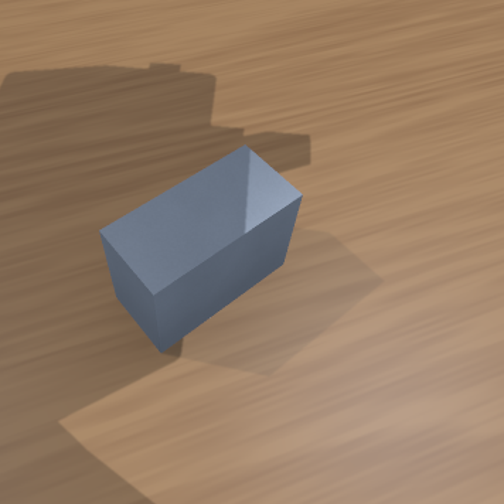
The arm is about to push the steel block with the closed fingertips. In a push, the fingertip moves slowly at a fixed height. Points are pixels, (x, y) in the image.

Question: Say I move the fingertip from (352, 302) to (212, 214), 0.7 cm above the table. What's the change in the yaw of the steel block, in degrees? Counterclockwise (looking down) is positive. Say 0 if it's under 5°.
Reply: 55
